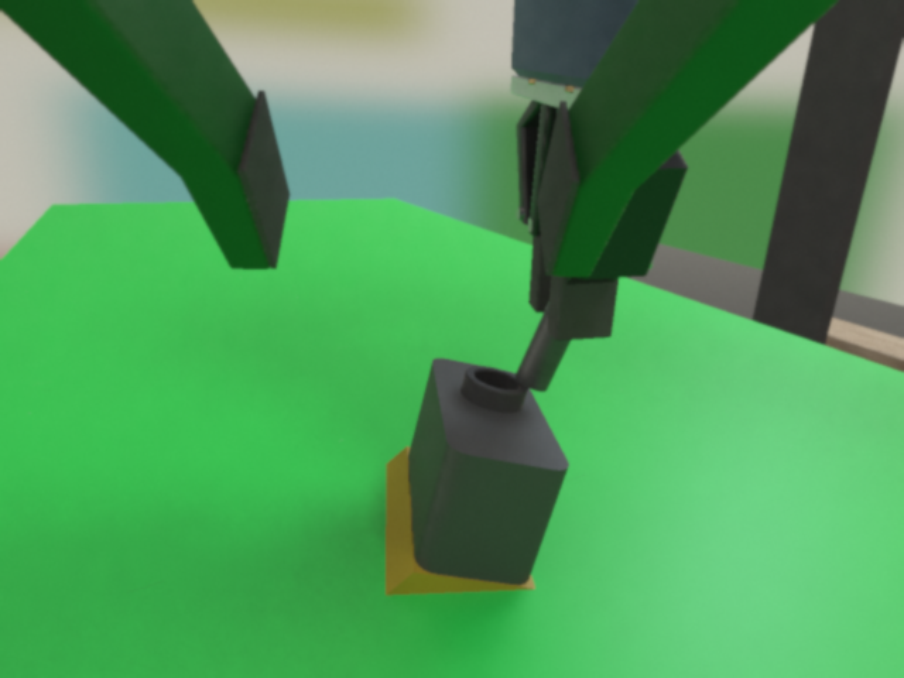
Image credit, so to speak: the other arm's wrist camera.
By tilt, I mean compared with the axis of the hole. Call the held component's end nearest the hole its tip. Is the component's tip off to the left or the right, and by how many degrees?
The left, 7°

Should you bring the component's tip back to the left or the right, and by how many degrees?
The right, 7°

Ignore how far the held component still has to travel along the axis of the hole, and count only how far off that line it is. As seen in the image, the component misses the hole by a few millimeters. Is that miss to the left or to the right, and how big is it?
To the right, 11.4 mm

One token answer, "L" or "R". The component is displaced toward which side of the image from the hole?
R

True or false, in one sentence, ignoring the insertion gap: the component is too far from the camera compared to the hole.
True, it is too far from the camera.
